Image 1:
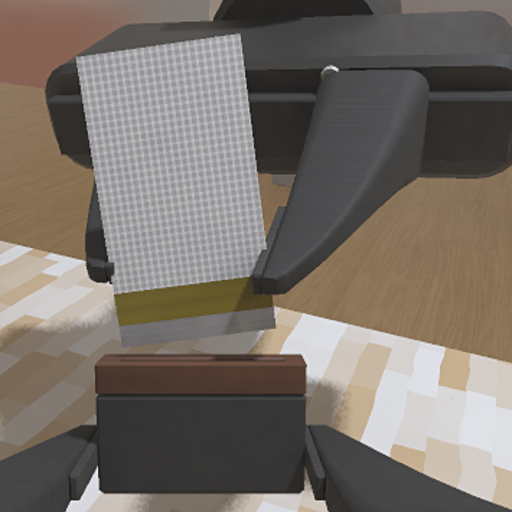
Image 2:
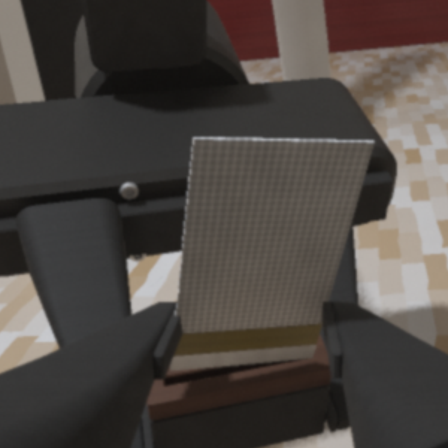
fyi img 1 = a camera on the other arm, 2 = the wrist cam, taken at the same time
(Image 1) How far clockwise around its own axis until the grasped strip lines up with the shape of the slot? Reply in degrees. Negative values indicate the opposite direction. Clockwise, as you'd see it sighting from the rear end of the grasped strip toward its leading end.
-1
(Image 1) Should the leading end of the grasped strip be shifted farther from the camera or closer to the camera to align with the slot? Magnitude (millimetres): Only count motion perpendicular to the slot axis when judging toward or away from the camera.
2 mm closer
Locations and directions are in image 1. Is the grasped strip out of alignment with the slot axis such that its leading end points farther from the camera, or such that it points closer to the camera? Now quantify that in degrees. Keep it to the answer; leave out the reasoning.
0°
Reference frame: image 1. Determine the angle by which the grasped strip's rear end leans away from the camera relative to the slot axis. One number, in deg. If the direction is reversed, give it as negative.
0
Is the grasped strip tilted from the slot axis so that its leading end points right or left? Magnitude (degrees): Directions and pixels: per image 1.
7° right
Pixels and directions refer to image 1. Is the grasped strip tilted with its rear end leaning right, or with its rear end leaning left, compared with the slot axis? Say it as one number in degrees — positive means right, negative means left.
-7
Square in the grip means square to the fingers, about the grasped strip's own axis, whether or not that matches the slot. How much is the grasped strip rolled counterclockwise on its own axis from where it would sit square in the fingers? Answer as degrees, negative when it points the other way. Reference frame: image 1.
14
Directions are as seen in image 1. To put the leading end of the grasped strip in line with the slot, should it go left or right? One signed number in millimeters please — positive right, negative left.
0
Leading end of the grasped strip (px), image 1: (199, 337)
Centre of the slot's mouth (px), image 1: (201, 359)
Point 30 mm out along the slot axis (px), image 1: (200, 191)
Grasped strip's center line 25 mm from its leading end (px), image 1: (179, 200)
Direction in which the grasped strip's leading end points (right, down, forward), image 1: [0.13, 0.98, 0.15]
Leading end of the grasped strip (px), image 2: (243, 362)
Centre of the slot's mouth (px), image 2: (238, 367)
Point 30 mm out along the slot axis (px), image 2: (238, 257)
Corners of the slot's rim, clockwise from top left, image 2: (163, 377), (308, 349), (310, 357), (164, 385)
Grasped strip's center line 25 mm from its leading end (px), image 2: (262, 268)
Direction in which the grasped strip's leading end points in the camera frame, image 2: [-0.18, 0.80, 0.57]
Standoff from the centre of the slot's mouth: 4 mm
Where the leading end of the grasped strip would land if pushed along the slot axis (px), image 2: (243, 374)
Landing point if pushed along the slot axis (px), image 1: (199, 357)
